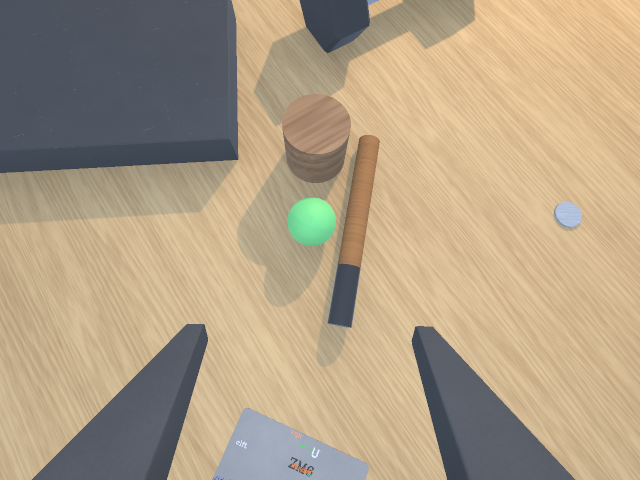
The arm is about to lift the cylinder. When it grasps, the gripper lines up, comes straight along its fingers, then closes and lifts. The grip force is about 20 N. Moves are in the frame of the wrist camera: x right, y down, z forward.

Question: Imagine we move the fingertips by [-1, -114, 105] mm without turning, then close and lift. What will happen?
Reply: It's held firmly, and lifts cleanly.

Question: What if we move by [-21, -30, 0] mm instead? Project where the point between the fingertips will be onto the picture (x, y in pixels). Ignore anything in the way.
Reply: [253, 249]

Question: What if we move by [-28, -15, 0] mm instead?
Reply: [235, 290]
